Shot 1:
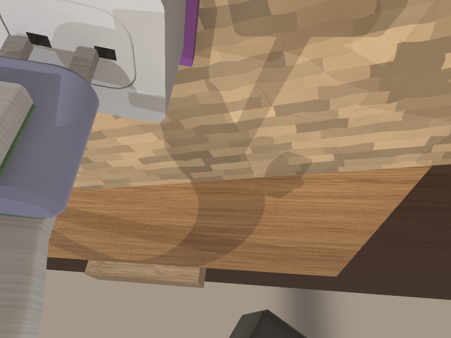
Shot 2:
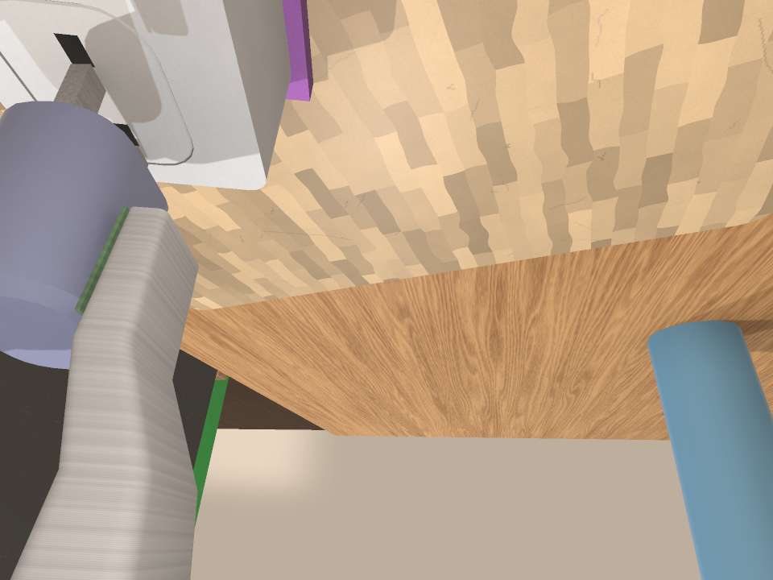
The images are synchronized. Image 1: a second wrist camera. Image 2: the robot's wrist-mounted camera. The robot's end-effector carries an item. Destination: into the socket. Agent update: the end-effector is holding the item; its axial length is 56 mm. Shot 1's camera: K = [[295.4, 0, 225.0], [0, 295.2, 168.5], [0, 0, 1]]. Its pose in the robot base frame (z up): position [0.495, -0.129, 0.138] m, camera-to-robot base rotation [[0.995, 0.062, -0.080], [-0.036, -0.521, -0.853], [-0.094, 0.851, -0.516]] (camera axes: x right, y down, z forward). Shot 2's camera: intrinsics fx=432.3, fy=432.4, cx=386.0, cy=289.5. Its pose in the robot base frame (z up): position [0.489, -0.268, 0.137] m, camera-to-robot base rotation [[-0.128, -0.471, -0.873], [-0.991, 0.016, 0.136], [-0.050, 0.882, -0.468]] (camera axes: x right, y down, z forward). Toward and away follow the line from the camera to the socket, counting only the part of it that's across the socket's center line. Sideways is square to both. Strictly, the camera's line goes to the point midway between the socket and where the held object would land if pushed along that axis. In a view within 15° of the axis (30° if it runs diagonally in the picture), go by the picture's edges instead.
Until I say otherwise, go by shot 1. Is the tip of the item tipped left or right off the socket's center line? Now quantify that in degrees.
5° left
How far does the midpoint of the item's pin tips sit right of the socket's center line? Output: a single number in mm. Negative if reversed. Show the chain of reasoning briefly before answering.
Tip at [55, 45], socket at [72, 46]
Gap along the axis ≈ 0.7 mm
Pushed straight in, it lands at [56, 44]
Its miss has a component of 15.1 px left
Scale that way ≈ 3.55 px/mm
Offset = 15.1 / 3.55 = 4.3 mm
So: -4.3
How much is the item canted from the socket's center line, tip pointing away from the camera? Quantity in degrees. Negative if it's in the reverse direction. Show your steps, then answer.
If it were straight, the item would be seen about 48° from end-on
It's seen about 53° from end-on
Its tail end leans 53 - 48 = 5° away from the camera, so its tip points towards the camera
So: -5
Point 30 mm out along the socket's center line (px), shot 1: [35, 113]
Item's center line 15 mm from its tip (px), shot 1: [40, 80]
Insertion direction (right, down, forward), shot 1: [0.09, -0.85, 0.52]
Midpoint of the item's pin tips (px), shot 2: [114, 118]
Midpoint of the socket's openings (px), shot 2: [102, 97]
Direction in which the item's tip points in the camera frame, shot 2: [-0.07, -0.87, 0.48]
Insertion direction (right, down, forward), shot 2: [0.05, -0.88, 0.47]
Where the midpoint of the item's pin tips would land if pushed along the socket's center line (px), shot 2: [115, 116]
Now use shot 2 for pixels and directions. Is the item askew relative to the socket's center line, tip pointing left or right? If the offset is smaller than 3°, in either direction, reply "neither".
Left
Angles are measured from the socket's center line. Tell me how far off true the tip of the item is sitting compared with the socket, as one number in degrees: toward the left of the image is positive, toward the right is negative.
4°
